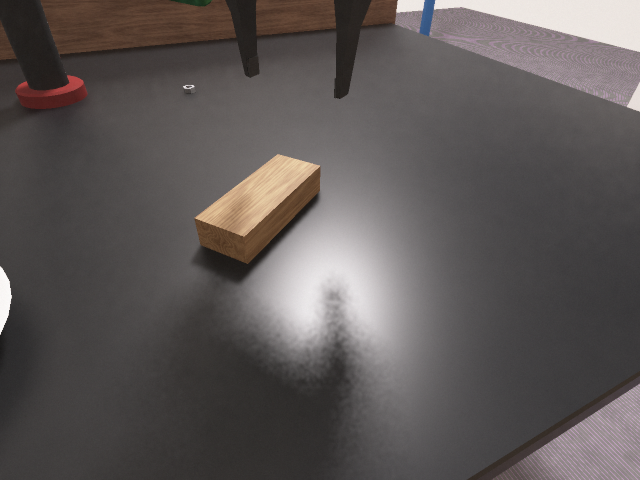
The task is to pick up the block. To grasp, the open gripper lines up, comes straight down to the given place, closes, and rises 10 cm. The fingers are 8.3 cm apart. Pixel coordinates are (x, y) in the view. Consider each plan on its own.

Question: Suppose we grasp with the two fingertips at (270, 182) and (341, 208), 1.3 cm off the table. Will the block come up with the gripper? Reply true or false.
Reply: false

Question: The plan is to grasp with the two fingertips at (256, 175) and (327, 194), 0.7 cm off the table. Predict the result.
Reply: It's held firmly, and lifts cleanly.

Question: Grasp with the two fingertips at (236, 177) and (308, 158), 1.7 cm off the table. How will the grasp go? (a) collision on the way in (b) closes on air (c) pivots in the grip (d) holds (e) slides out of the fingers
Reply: e

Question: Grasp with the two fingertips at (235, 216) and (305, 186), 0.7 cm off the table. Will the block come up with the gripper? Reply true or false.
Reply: false

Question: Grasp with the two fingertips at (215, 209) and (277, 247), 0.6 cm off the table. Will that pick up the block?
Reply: Yes.

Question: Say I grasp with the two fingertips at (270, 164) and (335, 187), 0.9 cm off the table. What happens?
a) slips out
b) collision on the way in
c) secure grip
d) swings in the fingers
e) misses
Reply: c

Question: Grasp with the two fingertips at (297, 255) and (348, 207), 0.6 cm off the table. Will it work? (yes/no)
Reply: no

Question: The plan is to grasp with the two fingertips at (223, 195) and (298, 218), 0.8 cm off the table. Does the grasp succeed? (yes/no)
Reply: yes

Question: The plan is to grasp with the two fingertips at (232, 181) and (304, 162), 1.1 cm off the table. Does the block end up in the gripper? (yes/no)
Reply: no

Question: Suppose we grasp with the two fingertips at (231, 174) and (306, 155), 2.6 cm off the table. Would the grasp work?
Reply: No

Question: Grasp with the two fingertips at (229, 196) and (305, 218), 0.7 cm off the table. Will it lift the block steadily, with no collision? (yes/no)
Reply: yes

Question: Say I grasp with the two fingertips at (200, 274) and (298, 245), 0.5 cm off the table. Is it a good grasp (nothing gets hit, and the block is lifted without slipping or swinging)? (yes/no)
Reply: no
